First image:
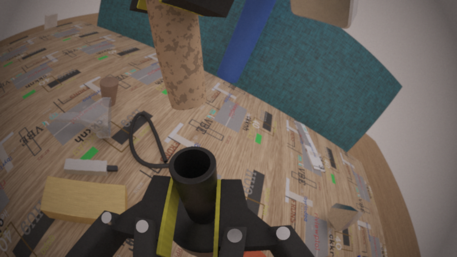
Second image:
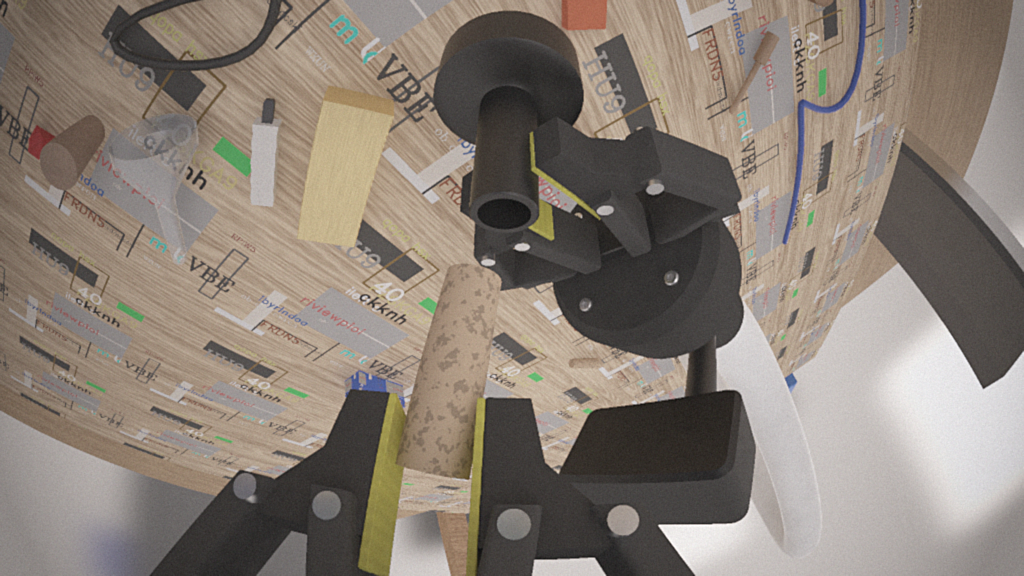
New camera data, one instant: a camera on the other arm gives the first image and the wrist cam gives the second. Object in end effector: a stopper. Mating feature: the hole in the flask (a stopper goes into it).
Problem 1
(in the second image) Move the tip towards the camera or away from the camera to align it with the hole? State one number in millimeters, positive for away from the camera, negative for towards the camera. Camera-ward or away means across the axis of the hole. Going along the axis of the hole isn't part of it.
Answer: 6

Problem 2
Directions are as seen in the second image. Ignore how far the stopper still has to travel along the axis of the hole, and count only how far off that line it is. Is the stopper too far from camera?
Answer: No

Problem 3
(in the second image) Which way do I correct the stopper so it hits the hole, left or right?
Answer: right

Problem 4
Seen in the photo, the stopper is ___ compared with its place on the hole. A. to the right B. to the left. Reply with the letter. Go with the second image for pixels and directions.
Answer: B

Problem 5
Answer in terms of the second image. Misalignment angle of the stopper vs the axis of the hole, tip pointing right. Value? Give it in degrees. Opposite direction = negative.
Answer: 8.5

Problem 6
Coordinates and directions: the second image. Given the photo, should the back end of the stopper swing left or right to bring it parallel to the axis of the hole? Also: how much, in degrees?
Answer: 8.5° right
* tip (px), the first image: (188, 101)
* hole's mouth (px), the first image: (191, 162)
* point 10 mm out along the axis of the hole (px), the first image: (187, 142)
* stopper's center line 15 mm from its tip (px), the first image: (179, 53)
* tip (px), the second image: (474, 277)
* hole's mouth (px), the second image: (504, 214)
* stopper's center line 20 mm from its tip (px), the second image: (452, 373)
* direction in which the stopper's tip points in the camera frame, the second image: [0.17, -0.90, 0.41]
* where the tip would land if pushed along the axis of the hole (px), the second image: (479, 199)
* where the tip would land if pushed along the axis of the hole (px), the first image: (195, 146)
